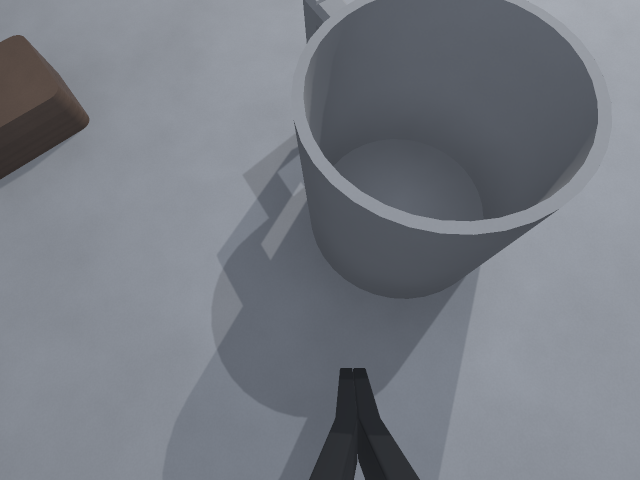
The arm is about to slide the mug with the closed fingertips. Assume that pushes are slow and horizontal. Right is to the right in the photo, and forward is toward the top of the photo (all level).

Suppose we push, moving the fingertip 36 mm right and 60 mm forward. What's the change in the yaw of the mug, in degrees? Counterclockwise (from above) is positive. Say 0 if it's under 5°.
20

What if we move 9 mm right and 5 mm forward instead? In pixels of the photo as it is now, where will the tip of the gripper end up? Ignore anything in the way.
[375, 373]

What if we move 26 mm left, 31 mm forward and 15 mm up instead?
[282, 301]
